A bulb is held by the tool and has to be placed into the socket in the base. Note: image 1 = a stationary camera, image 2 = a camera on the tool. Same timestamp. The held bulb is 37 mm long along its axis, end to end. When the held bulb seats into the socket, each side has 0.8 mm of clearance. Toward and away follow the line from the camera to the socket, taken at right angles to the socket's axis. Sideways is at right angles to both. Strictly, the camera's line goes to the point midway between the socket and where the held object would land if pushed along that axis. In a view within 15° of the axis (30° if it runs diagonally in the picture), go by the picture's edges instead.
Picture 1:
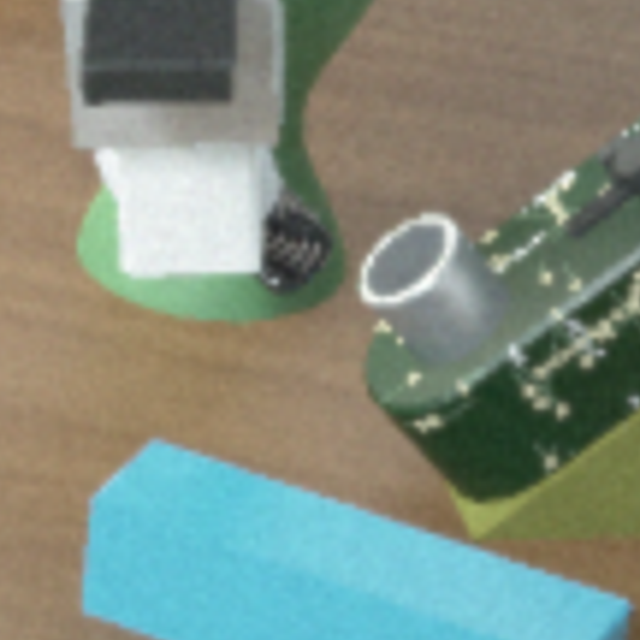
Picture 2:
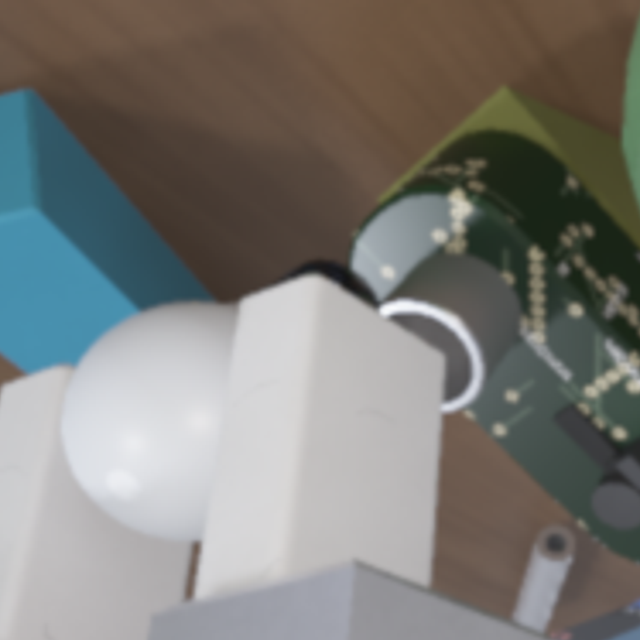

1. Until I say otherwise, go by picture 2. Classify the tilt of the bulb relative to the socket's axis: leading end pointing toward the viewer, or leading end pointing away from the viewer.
away
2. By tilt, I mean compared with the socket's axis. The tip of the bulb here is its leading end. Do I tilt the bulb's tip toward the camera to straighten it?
Yes.
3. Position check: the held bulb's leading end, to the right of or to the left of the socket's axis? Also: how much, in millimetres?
11 mm left
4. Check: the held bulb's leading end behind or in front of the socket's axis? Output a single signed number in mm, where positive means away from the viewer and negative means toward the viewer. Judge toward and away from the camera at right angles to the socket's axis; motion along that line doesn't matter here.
-5
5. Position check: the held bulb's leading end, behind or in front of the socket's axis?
in front
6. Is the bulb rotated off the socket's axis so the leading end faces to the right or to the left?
right
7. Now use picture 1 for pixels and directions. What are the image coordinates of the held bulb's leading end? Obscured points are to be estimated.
(301, 263)
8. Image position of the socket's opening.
(406, 259)
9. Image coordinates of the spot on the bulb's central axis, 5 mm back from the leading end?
(278, 240)
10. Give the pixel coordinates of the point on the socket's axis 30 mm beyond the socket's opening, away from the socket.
(278, 114)
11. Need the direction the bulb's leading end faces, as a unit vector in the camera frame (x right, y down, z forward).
[0.65, 0.60, 0.45]
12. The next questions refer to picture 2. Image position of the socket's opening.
(421, 358)
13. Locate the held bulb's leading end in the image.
(335, 305)
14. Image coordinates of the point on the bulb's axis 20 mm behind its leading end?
(234, 391)
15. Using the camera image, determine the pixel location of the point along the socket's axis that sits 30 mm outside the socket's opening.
(296, 509)
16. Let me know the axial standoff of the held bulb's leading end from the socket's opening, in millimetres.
8
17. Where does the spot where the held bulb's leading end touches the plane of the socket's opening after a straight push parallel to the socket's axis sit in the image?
(366, 274)
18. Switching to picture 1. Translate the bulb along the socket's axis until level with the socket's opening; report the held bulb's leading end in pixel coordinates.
(333, 298)
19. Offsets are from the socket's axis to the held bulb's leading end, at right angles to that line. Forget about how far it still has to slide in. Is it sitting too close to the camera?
No
